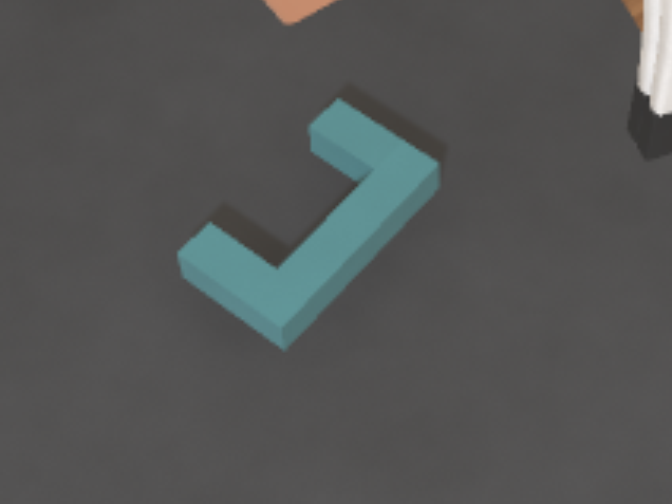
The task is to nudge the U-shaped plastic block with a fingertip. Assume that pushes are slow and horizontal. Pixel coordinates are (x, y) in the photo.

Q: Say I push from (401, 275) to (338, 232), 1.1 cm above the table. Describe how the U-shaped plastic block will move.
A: It slides along with almost no turn.
